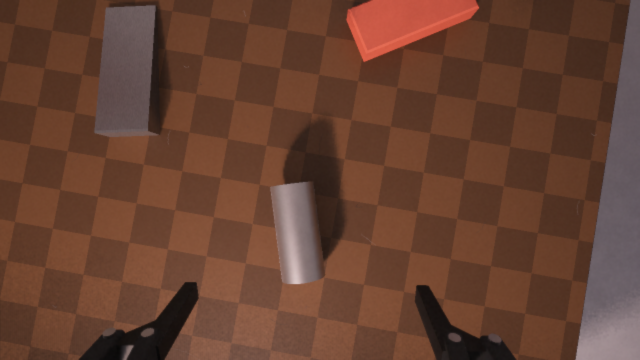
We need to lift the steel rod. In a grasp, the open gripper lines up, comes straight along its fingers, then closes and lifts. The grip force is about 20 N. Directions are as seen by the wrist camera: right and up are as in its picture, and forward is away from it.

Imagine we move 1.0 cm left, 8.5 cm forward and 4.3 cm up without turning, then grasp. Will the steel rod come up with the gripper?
No.
